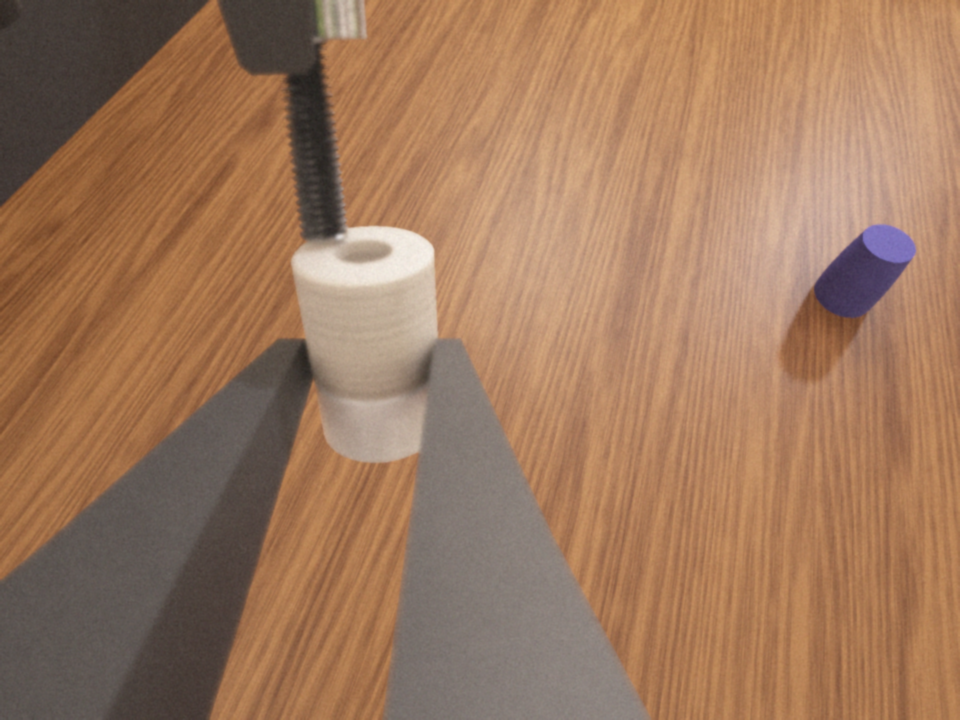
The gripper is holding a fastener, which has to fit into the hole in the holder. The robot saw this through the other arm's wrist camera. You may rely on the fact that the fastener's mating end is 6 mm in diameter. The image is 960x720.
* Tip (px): (324, 236)
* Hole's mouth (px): (363, 251)
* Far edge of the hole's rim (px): (361, 239)
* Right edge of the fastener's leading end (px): (348, 234)
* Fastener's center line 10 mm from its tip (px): (314, 153)
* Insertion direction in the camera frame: [0.00, 0.84, 0.55]
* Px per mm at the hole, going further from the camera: 3.3
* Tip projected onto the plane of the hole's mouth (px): (325, 239)
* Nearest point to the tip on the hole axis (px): (362, 247)
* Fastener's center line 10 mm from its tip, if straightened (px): (312, 155)

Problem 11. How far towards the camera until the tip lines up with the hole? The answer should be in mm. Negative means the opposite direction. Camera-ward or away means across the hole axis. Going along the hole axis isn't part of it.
4.8

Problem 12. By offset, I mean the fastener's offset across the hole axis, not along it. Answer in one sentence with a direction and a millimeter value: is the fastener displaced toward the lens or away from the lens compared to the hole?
It is displaced 4.8 mm away from the lens.

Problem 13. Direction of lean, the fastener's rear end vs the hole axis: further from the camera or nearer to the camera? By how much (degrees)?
6° further
